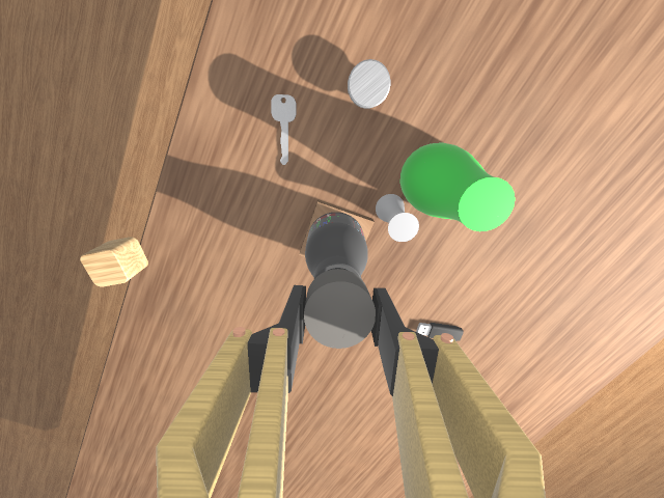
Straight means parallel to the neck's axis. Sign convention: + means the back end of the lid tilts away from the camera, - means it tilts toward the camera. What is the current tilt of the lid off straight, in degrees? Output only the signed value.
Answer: -11
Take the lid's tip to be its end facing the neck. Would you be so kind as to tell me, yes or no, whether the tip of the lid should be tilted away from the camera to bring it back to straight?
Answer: No
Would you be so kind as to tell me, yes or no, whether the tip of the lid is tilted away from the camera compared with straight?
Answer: Yes
